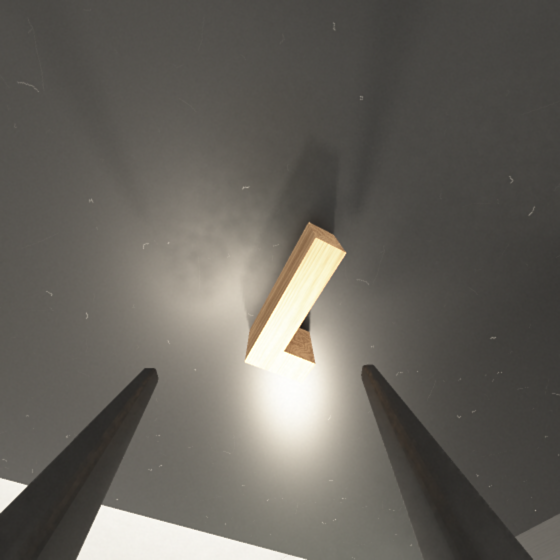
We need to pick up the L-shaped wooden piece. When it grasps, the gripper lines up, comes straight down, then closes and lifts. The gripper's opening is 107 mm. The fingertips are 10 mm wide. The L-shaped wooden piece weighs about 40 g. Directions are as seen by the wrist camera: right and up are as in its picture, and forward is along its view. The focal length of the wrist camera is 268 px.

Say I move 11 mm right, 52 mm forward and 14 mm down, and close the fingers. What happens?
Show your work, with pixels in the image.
Open fingertips: (206, 368) and (355, 365)
Their height above the table: 15 mm
Way in: clear.
The fingers overlap it by 18 mm from their tips.
They meet a corner or a slope.
That's too steep for friction to hold.
Answer: It slips out as the fingers close.

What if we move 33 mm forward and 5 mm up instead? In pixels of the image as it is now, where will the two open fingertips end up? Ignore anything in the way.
(180, 348) and (346, 345)

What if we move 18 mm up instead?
(157, 338) and (361, 335)

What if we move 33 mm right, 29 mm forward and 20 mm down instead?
(231, 389) and (400, 387)
